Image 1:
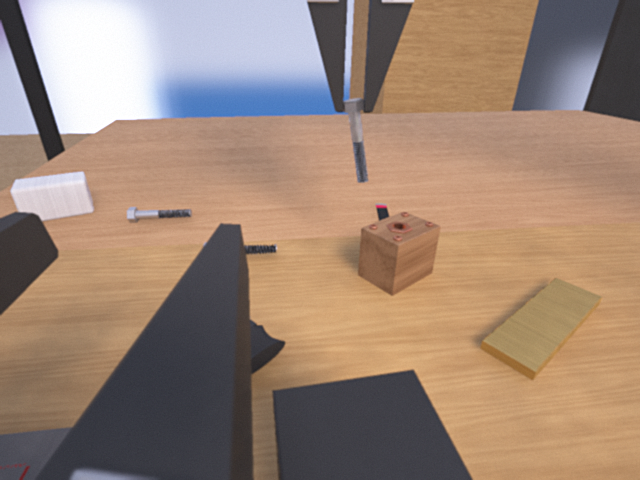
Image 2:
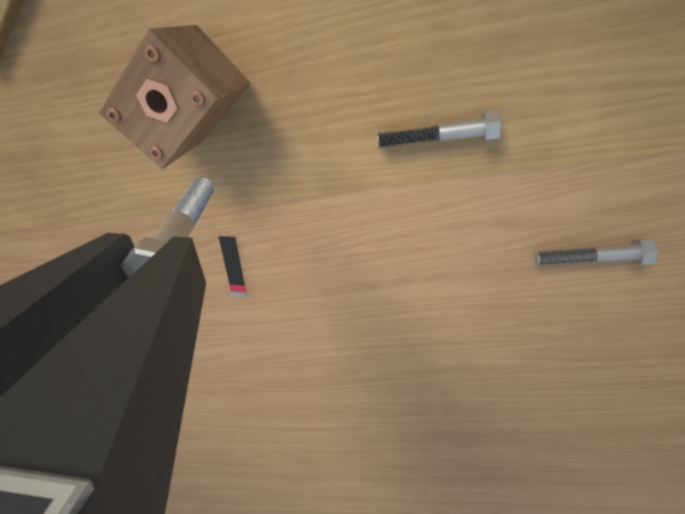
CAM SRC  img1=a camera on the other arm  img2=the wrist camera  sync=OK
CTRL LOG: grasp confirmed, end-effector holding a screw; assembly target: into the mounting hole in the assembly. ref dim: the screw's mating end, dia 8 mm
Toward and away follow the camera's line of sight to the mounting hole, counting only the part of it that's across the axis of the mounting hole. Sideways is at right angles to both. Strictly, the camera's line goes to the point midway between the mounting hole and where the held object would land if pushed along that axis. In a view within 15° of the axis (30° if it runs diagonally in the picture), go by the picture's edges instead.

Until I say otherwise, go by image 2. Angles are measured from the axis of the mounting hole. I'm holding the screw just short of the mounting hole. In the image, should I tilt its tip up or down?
Down
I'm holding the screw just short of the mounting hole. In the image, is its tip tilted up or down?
Up
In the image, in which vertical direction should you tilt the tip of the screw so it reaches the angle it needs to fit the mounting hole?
Down
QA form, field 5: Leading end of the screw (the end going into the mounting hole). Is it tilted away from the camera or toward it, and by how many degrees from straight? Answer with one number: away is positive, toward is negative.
9°
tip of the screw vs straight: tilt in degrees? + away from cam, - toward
+9°
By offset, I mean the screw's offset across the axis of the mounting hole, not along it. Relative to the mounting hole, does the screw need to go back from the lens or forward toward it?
Back from the lens, 9.8 mm.
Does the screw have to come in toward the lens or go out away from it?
out
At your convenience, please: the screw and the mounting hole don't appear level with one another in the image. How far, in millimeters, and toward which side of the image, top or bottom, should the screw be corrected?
Toward the top, 33.0 mm
